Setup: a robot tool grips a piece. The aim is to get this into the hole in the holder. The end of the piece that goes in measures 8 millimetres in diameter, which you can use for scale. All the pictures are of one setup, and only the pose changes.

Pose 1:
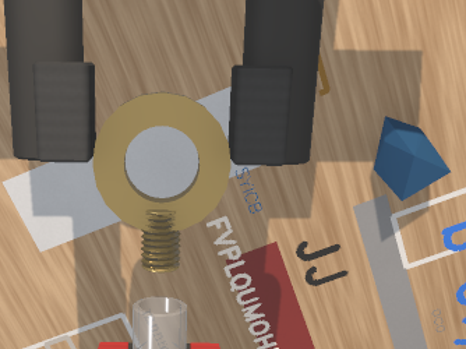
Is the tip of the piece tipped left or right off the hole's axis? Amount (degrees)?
0°
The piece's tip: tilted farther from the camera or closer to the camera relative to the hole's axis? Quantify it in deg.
0°
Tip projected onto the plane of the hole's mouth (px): (159, 304)
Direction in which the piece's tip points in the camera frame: [-0.02, 0.94, 0.34]

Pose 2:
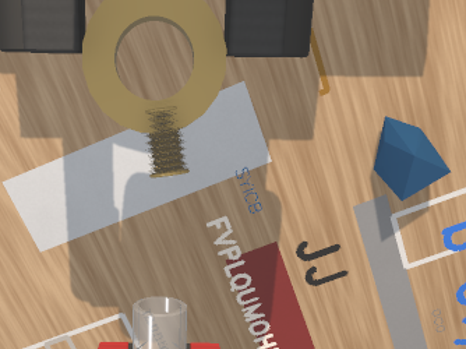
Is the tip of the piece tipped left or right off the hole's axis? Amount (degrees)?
9° right
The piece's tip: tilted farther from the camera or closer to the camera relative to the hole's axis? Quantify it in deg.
7° closer
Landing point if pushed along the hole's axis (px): (167, 307)
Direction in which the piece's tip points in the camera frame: [0.13, 0.96, 0.23]
